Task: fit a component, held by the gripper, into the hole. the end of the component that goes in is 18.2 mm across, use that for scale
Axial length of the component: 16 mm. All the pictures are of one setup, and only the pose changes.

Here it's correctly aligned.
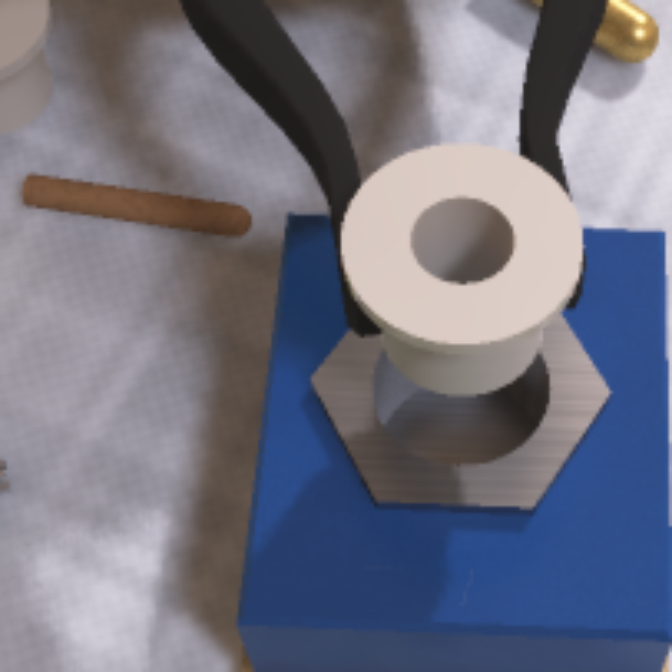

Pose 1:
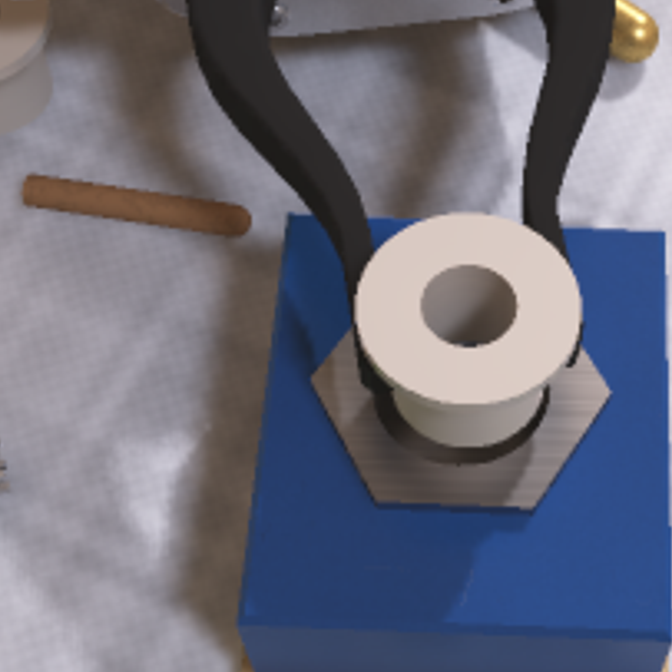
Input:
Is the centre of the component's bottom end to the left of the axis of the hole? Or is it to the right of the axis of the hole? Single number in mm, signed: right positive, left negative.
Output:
1
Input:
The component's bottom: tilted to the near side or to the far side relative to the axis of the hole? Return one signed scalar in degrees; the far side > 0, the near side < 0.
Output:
0
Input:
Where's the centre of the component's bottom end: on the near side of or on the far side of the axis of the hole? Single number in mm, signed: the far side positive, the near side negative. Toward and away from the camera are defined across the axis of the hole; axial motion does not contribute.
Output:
0

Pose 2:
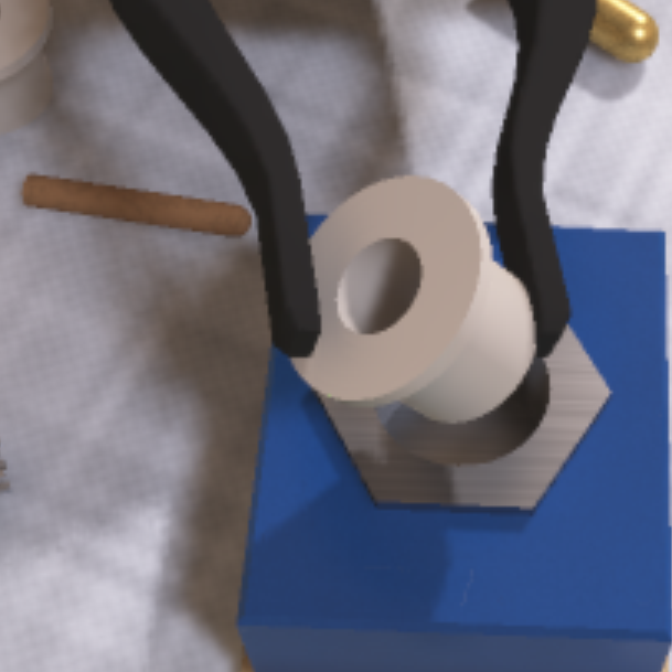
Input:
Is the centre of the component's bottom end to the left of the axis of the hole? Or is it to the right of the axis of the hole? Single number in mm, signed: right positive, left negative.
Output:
1
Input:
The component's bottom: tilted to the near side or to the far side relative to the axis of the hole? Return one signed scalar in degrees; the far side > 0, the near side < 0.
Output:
5
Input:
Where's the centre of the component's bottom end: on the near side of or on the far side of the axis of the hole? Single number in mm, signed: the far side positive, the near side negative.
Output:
-3

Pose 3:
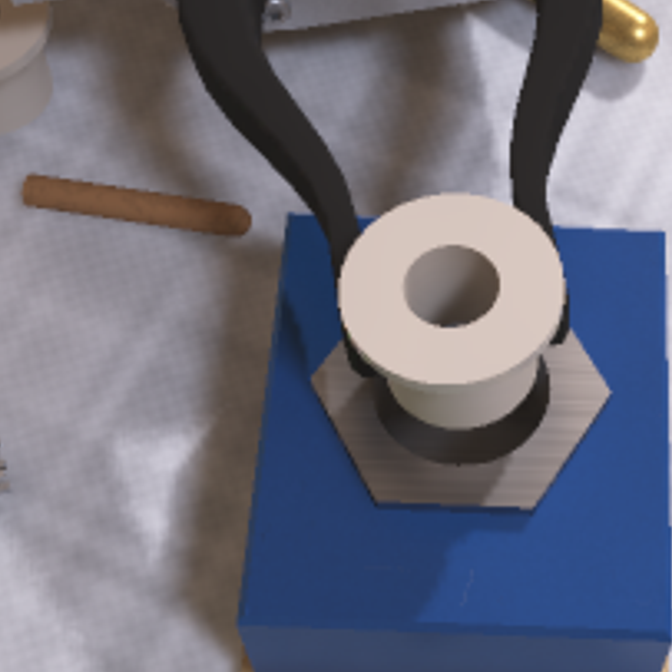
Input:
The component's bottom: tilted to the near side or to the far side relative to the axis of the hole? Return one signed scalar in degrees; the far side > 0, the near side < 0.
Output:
0
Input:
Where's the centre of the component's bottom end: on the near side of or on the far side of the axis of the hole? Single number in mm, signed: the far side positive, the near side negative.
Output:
2

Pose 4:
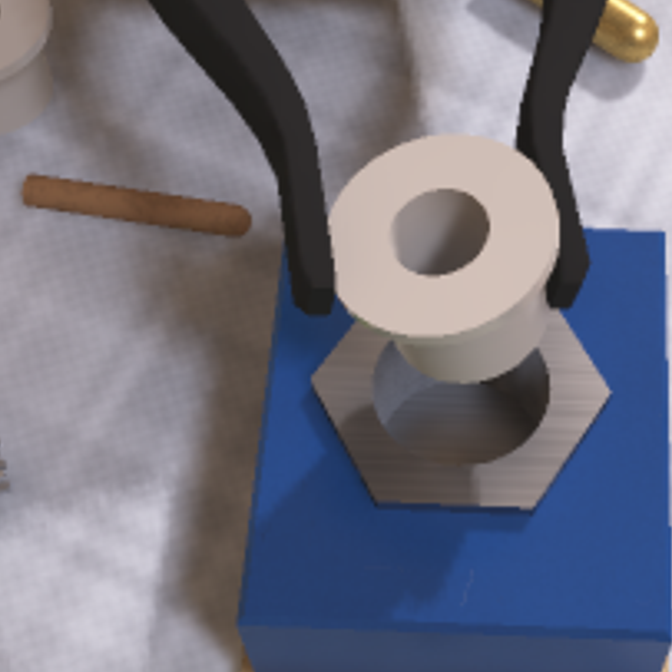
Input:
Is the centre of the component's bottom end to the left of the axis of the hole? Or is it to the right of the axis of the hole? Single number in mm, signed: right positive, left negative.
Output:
1
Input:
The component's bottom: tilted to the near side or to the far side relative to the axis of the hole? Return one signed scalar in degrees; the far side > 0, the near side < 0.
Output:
2
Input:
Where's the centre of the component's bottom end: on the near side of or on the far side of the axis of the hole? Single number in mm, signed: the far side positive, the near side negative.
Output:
2

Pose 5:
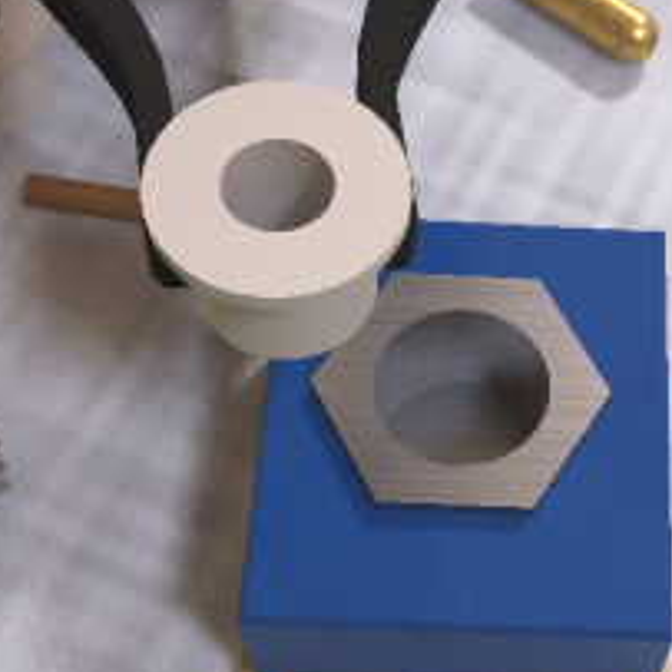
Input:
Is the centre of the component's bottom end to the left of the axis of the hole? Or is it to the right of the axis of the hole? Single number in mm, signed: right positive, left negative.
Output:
-18
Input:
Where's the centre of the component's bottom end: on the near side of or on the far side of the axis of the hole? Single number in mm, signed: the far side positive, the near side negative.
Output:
-1

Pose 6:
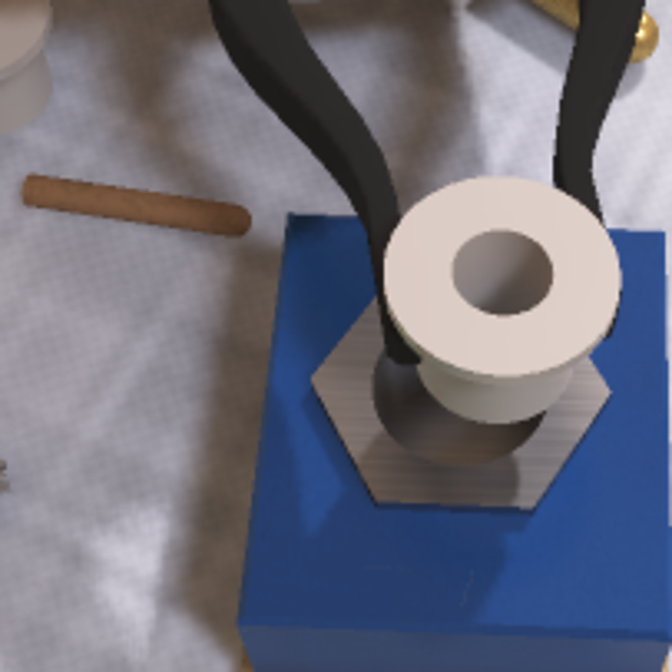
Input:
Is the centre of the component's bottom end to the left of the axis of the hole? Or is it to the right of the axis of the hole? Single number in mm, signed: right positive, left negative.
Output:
4
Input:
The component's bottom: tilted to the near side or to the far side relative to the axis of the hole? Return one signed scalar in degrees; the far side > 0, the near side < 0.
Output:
0
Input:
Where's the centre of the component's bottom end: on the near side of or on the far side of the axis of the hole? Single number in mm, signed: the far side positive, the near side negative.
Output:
-1
